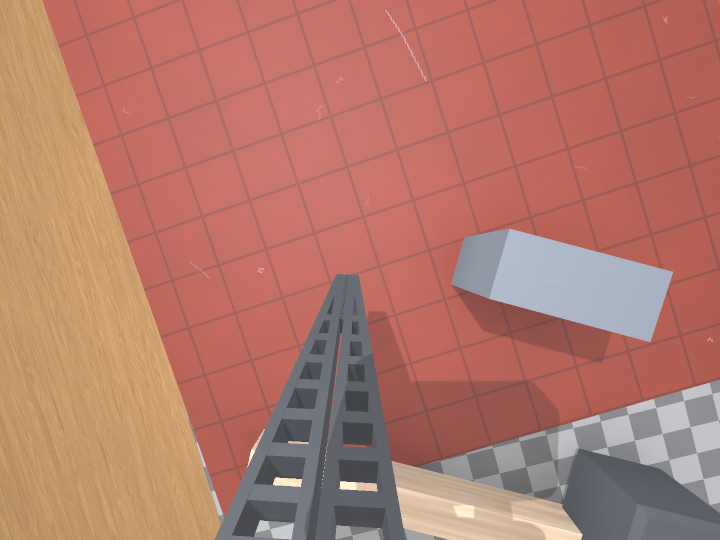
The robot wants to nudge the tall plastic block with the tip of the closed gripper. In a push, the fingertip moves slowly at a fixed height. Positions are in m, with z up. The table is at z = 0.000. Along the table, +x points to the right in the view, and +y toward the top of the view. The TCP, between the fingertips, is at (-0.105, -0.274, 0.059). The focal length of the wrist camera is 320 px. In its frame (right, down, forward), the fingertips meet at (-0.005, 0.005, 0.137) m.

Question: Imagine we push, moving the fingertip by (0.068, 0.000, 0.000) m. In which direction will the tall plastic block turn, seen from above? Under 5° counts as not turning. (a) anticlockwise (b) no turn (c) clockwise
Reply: b

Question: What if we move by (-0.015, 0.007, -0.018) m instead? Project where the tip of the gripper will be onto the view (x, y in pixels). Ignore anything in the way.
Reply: (318, 263)

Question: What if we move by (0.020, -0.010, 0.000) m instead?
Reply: (395, 304)
